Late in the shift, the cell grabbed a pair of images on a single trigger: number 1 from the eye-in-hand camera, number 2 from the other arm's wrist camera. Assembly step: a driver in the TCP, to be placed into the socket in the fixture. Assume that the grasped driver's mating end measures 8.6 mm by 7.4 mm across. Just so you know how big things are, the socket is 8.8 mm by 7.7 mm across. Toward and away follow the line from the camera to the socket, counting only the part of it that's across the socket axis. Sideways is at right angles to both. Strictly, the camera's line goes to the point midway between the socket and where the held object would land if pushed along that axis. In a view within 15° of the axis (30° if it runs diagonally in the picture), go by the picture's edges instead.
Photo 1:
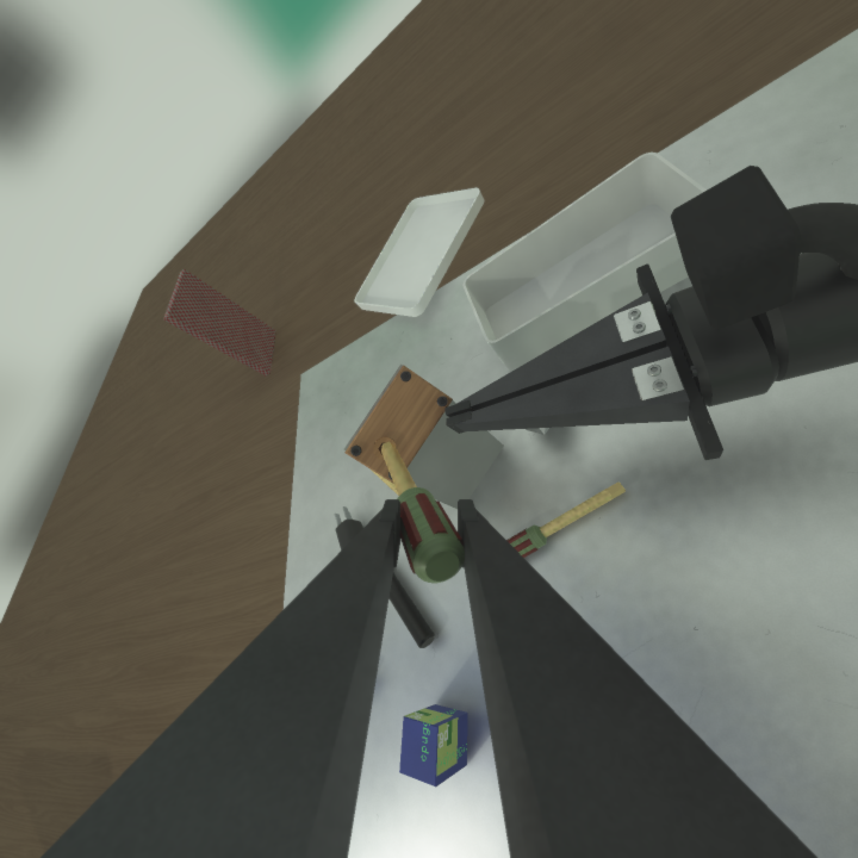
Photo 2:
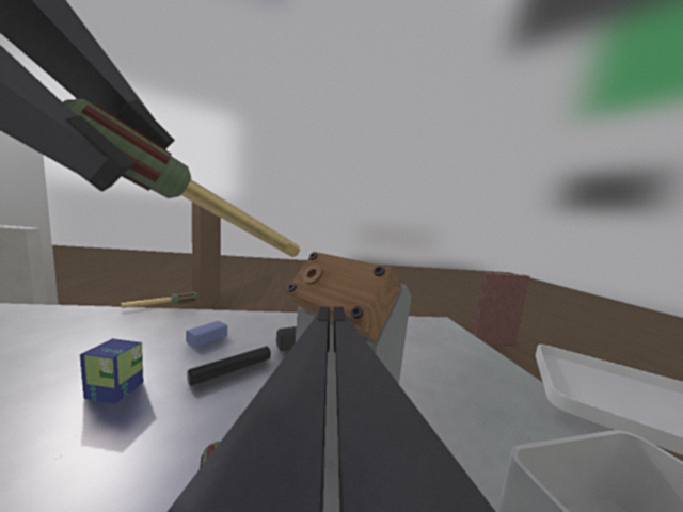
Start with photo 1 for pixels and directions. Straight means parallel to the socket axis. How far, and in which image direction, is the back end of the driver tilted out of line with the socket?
8° to the right

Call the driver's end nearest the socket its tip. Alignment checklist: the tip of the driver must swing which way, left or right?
right

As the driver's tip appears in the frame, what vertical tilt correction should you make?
Tip tilted down

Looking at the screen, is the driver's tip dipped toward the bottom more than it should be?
No

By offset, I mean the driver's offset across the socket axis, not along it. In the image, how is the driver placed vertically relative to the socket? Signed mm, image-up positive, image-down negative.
+3.3 mm

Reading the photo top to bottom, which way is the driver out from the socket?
Toward the top

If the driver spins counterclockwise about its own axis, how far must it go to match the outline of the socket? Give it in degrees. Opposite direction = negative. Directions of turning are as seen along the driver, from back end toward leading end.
-22

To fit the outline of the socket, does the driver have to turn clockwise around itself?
Yes
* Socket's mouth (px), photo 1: (385, 448)
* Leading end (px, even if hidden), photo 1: (387, 448)
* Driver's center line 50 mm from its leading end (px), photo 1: (404, 484)
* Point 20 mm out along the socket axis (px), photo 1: (385, 452)
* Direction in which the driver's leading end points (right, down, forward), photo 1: [-0.26, -0.28, 0.92]
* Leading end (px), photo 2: (296, 251)
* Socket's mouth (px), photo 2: (311, 273)
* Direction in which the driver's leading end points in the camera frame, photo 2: [0.64, 0.41, 0.65]
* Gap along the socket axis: 24.3 mm
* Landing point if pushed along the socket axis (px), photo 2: (315, 273)
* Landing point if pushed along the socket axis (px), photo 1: (387, 443)
